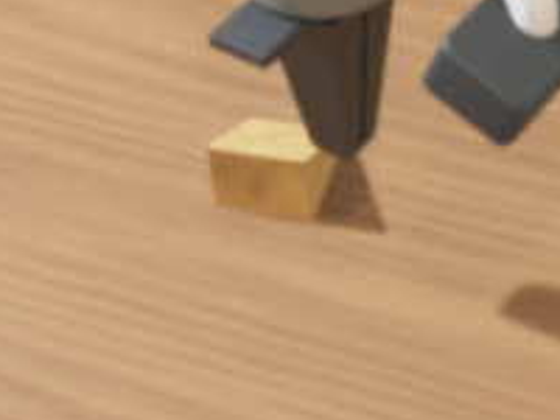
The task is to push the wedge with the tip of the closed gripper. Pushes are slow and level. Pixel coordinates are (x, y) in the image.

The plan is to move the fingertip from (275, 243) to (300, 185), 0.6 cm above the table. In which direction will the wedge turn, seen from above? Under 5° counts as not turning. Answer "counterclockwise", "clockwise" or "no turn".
counterclockwise
